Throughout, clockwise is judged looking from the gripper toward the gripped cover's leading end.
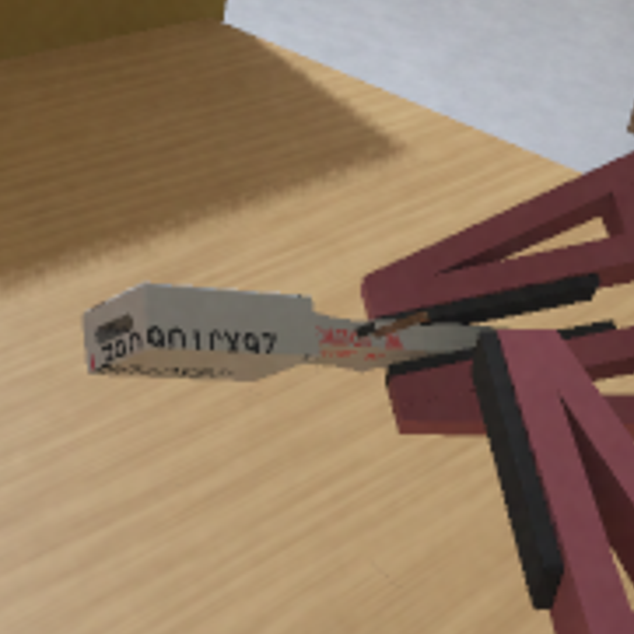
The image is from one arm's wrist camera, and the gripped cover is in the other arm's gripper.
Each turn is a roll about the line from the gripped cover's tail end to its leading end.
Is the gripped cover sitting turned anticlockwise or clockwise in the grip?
Anticlockwise
